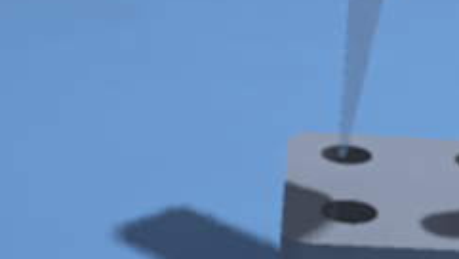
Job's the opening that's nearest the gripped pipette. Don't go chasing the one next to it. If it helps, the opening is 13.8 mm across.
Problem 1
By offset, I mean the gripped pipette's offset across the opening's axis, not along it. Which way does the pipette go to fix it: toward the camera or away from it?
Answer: Toward the camera, 2.1 mm.
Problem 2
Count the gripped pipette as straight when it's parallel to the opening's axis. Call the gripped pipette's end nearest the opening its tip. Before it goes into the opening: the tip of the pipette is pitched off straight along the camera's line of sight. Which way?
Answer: Toward the lens
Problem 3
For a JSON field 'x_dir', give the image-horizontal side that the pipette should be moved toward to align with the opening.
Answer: right
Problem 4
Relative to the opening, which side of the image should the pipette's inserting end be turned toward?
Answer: Right
